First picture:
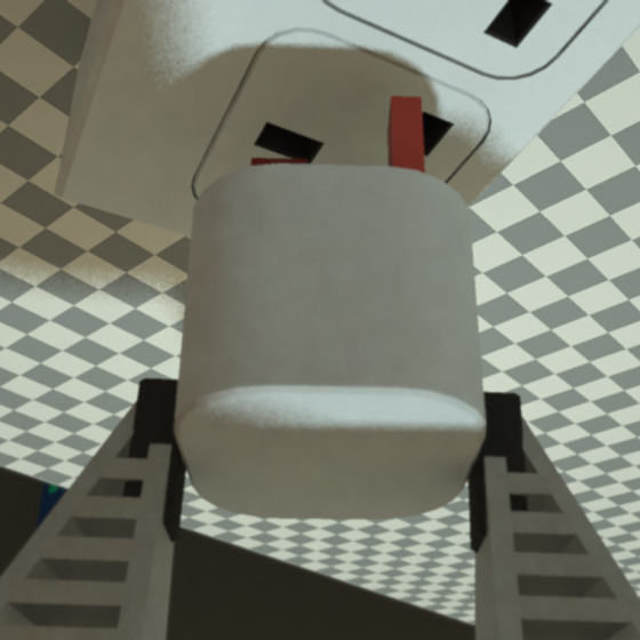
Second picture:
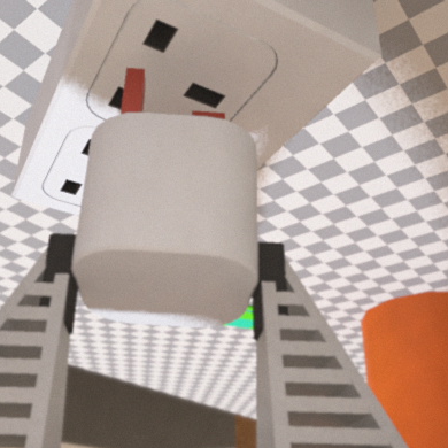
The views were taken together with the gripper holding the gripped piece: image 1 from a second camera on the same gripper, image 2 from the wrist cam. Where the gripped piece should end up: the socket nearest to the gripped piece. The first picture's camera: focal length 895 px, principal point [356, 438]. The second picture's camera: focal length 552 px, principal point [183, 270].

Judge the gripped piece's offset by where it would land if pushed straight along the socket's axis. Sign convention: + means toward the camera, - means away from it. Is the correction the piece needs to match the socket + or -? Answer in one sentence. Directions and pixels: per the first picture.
The correction is -.

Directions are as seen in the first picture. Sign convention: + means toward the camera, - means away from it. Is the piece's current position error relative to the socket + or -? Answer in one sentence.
The error is +.

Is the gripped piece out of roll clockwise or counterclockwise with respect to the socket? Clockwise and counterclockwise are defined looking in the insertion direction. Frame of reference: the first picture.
counterclockwise

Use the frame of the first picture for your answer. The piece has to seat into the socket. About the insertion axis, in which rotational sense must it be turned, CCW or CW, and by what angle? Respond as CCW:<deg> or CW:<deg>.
CW:24.5

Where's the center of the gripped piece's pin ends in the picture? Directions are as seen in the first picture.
[331, 166]

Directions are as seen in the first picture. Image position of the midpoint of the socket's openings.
[334, 160]

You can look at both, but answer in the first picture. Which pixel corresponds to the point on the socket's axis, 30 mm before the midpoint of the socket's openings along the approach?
[330, 328]

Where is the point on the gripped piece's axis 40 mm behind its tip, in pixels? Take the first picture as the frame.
[330, 412]

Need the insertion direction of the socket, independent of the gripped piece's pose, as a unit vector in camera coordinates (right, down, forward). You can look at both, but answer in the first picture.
[0.01, -0.90, 0.43]

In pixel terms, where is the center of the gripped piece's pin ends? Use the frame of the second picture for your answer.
[177, 113]

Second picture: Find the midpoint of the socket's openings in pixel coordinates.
[176, 84]

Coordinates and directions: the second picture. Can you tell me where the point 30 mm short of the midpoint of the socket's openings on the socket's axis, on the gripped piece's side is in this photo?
[171, 190]

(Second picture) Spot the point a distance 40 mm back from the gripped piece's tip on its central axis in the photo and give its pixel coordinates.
[166, 261]

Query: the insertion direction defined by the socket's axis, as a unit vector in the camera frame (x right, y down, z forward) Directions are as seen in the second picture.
[0.04, -0.90, 0.43]

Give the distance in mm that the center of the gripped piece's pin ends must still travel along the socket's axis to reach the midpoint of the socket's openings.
5.1 mm

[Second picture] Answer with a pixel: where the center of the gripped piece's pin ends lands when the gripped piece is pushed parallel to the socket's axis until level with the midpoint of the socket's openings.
[177, 97]

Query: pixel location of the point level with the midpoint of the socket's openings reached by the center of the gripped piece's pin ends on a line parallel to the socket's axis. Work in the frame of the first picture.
[332, 140]

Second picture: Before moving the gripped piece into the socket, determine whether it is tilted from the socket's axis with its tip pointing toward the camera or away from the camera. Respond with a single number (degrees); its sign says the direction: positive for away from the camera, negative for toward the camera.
0.0
